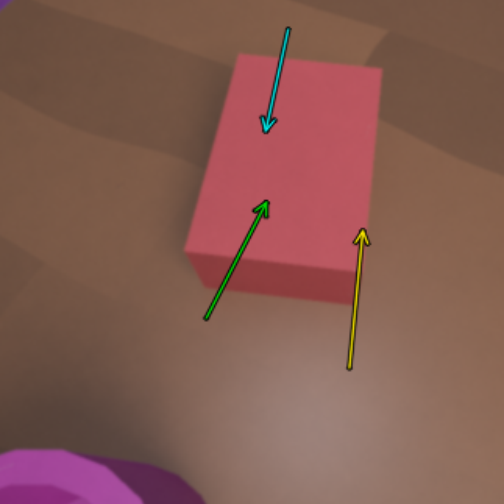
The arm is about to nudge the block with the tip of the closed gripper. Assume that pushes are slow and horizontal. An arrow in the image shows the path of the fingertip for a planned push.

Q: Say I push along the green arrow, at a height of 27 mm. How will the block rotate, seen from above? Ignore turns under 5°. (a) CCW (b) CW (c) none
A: c

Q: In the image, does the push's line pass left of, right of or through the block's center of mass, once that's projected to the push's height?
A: Through it

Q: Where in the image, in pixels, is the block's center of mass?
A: [295, 175]

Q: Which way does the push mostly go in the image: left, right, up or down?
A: up

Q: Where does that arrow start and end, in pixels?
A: From [206, 318] to [266, 202]
